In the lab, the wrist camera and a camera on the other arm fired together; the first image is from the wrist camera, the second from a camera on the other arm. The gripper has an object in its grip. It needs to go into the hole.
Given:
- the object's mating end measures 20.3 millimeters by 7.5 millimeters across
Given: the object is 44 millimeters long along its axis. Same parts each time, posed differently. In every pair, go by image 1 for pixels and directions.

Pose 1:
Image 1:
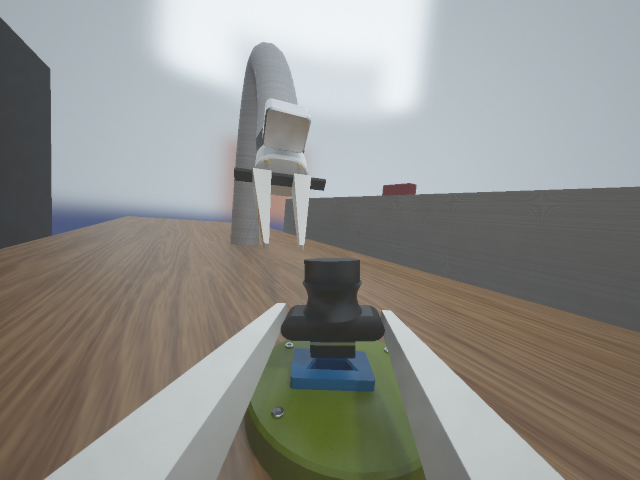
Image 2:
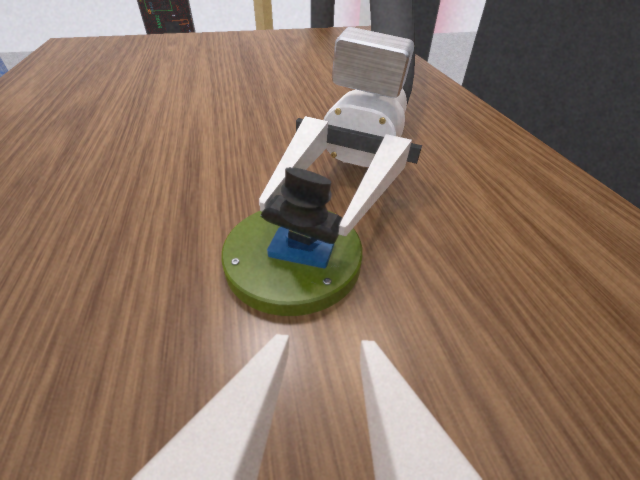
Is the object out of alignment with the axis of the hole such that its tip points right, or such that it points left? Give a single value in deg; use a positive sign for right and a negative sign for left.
6
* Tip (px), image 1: [333, 353]
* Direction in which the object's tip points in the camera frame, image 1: [0.01, 1.00, 0.10]

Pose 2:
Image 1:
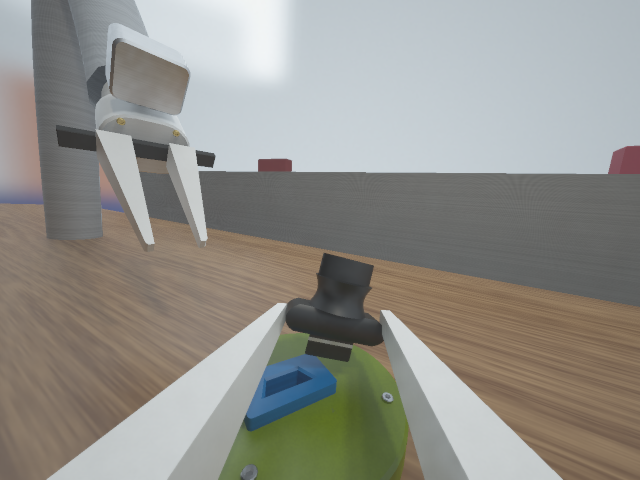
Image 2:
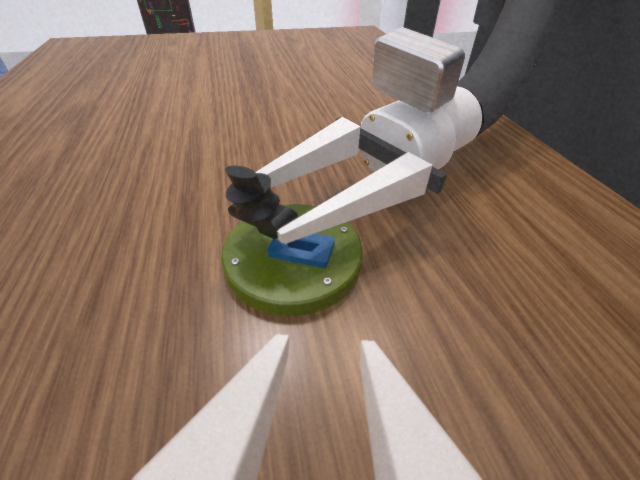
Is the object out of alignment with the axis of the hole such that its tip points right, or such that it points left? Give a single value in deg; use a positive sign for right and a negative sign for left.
-11
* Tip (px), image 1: [325, 354]
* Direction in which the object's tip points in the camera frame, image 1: [-0.25, 0.97, -0.08]

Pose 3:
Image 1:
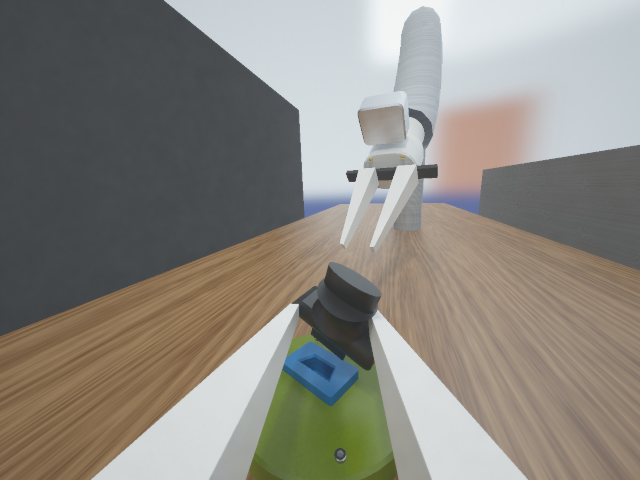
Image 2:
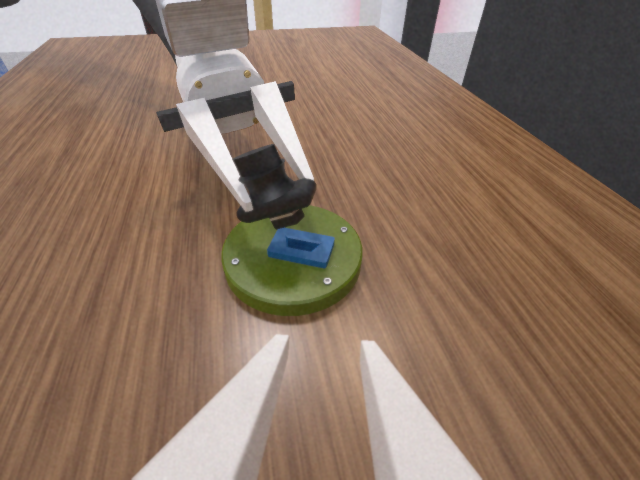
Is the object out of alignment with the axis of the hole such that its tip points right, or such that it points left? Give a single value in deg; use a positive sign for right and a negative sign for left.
-13
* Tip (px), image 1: [330, 342]
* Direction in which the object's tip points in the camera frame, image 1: [-0.21, 0.81, 0.54]

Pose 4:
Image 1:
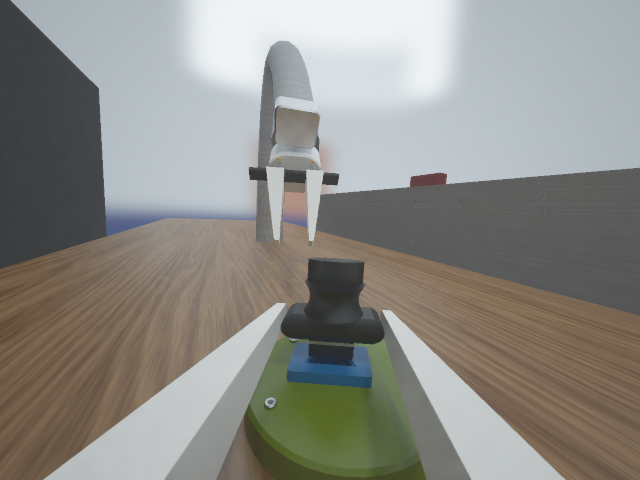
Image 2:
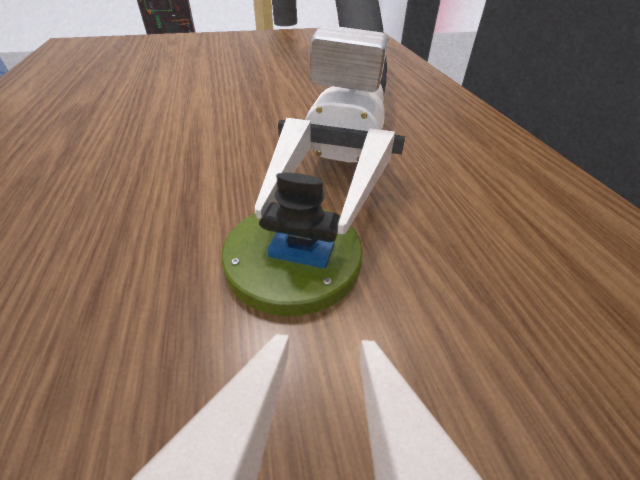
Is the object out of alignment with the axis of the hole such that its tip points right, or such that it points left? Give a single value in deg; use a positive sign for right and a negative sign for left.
0
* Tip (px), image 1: [330, 353]
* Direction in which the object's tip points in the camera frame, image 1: [-0.06, 0.99, 0.12]

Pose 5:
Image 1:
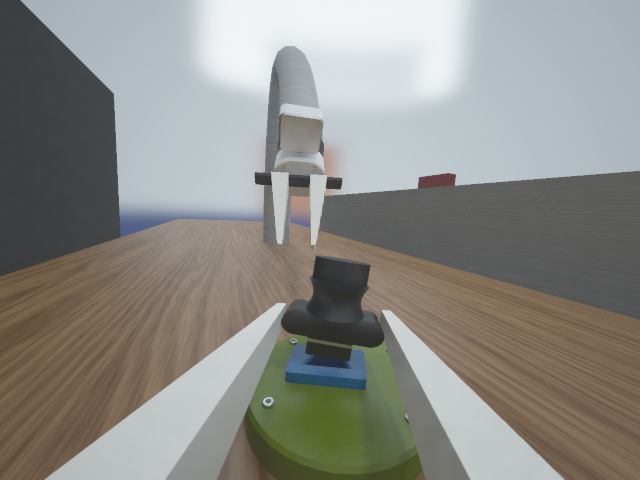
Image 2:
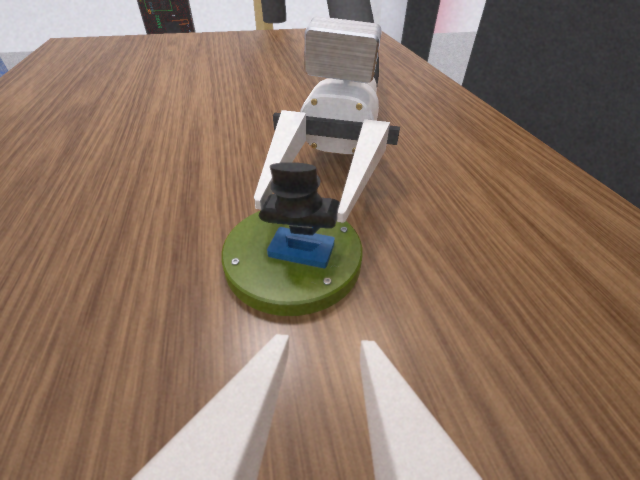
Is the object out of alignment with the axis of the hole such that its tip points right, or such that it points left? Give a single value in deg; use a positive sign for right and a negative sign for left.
-6
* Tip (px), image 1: [327, 353]
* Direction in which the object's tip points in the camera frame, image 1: [-0.16, 0.98, 0.08]

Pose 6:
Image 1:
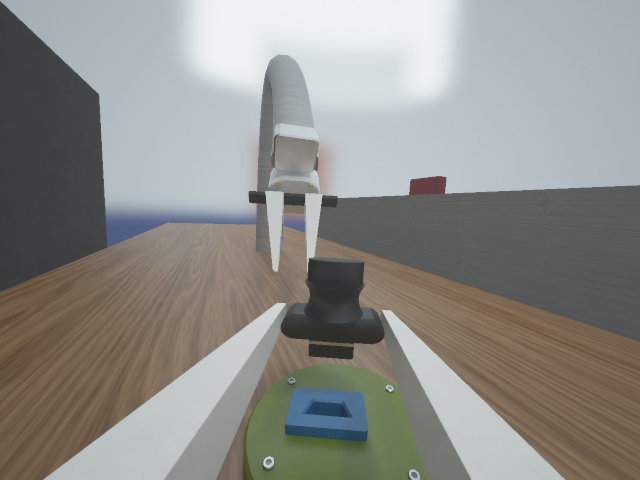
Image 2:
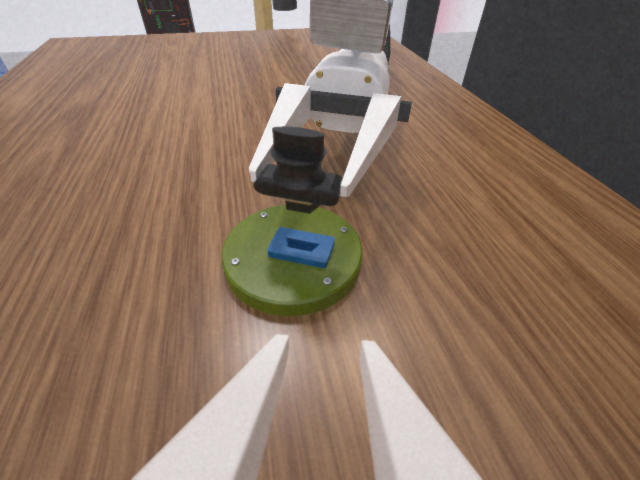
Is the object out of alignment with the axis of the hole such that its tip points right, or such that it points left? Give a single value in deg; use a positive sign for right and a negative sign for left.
0
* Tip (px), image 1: [330, 353]
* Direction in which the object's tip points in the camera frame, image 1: [-0.06, 0.99, 0.11]
